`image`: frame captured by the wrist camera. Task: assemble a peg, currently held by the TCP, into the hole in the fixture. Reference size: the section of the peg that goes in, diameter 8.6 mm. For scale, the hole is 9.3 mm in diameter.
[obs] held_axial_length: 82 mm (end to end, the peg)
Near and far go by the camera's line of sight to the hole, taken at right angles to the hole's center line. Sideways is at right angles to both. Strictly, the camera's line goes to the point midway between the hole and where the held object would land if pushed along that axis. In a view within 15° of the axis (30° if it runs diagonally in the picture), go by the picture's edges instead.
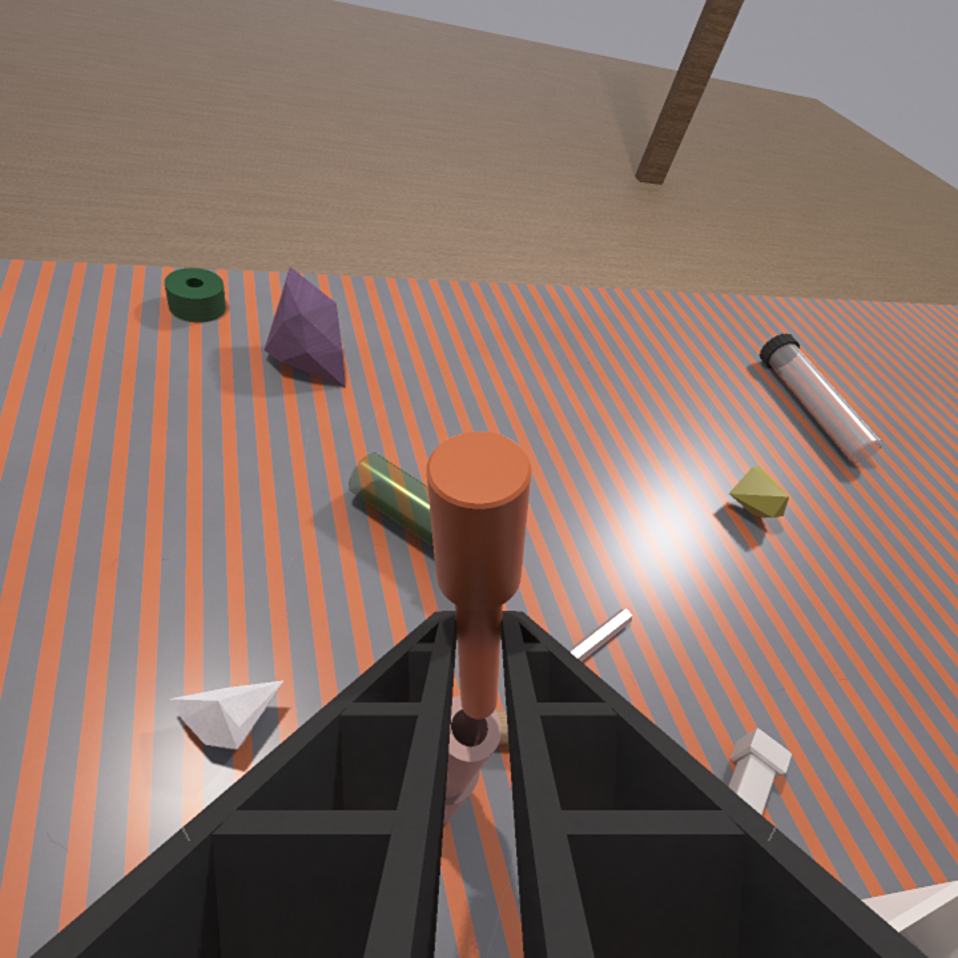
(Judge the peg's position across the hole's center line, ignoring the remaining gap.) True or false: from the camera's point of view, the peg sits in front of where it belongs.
False
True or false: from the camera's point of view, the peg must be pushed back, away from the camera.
False
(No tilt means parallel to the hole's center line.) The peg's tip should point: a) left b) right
a
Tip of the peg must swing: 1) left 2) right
1
